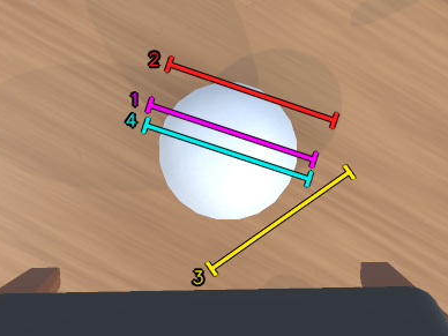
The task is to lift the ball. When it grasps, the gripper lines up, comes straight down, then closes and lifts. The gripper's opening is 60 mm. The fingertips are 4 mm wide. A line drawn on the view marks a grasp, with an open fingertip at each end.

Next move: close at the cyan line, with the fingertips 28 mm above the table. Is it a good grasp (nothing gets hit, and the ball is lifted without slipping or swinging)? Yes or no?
Yes
